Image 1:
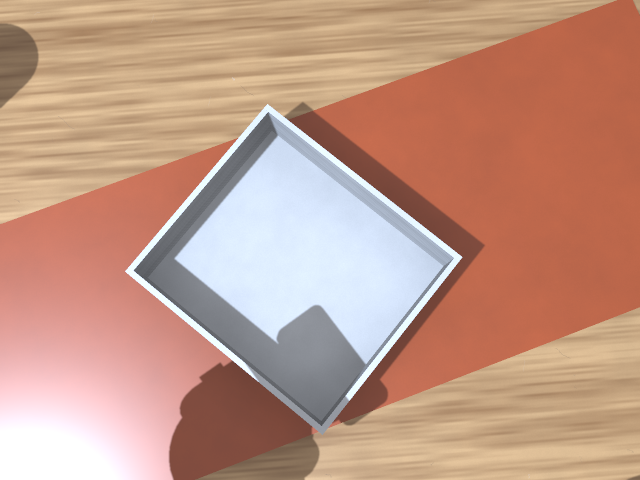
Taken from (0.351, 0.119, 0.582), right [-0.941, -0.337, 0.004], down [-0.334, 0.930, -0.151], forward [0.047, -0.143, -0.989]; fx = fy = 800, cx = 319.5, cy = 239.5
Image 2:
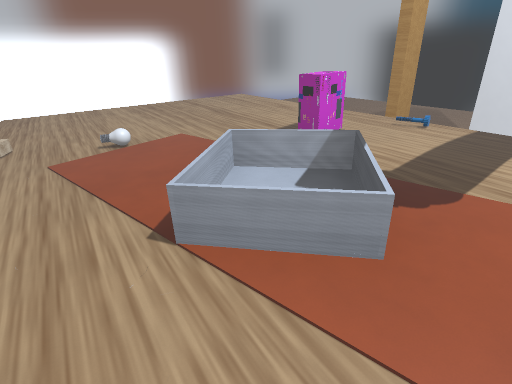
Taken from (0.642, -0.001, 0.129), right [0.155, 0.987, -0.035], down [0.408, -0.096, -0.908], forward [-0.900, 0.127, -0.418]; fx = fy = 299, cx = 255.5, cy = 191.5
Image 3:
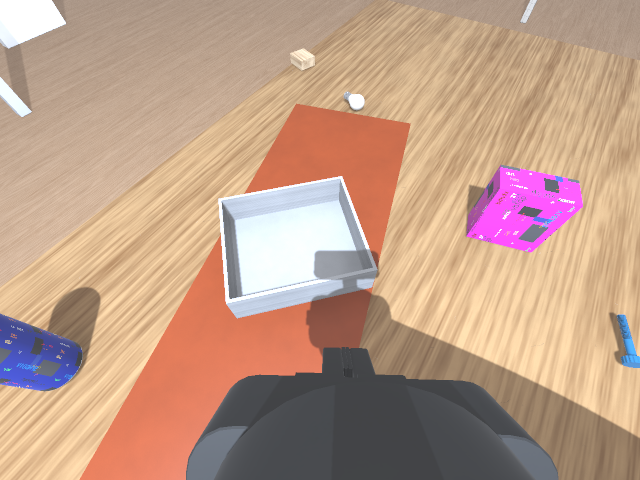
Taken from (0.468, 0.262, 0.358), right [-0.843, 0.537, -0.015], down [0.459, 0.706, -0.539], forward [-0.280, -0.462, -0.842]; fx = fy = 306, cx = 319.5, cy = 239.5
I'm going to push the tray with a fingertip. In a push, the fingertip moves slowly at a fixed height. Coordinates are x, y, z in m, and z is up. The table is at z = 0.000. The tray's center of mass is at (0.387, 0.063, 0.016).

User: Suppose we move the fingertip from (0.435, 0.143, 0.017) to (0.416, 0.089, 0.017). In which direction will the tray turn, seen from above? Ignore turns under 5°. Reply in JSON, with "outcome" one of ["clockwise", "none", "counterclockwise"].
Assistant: {"outcome": "clockwise"}
